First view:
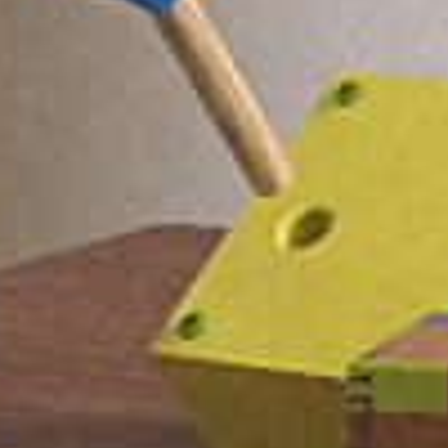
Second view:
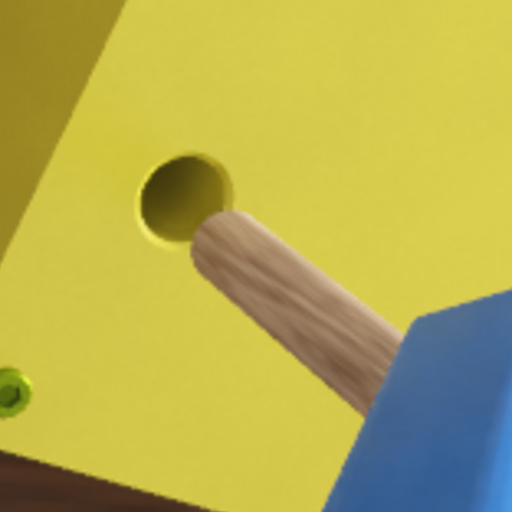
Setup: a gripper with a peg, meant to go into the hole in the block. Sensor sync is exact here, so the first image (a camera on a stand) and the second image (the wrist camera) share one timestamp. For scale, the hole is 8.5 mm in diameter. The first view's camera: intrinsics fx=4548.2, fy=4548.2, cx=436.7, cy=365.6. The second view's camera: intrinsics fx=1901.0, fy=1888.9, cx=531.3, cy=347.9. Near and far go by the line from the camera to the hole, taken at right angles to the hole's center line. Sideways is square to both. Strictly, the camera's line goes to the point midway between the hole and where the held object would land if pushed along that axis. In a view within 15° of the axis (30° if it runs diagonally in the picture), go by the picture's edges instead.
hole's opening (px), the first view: [306, 226]
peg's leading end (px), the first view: [273, 180]
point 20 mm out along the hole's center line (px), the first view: [252, 134]
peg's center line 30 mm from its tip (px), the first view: [191, 38]
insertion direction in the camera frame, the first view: [0.38, 0.67, 0.64]
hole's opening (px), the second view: [185, 201]
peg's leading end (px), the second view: [227, 246]
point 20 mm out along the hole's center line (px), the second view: [275, 275]
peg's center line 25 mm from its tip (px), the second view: [354, 351]
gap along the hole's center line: 10.9 mm
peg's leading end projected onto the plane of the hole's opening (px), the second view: [180, 208]
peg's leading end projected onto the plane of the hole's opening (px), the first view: [302, 229]
